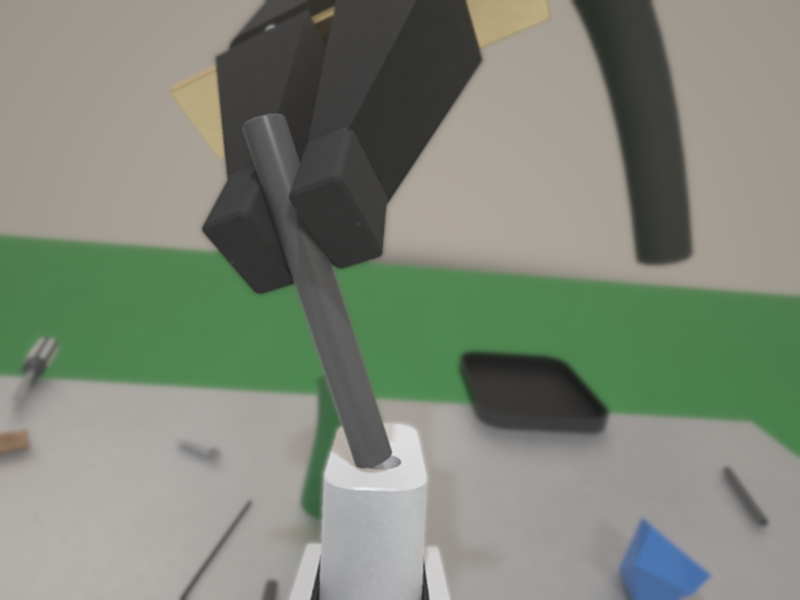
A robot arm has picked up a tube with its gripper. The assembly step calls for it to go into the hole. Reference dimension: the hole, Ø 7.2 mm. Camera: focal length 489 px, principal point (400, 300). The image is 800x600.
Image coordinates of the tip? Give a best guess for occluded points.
(373, 457)

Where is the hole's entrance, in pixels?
(379, 461)

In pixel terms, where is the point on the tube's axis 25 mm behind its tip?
(325, 311)

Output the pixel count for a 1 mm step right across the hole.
6.0

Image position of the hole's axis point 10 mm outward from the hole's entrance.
(382, 401)

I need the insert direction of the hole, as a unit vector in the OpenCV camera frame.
[-0.04, 1.00, 0.04]

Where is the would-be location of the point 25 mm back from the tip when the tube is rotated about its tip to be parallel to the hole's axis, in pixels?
(380, 303)

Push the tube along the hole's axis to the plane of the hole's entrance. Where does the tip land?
(373, 466)

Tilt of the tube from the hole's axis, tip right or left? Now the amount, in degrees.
19° right

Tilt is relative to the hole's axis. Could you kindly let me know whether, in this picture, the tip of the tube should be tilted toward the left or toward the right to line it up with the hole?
The tip should be tilted toward the left.

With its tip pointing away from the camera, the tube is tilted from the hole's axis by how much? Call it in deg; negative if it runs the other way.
5

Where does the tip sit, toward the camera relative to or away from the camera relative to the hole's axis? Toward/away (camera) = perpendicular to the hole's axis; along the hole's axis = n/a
Toward

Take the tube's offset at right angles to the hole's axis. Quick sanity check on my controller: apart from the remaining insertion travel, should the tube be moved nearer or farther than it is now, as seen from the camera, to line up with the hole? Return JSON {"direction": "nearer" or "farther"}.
{"direction": "farther"}

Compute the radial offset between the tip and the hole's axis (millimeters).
2.6
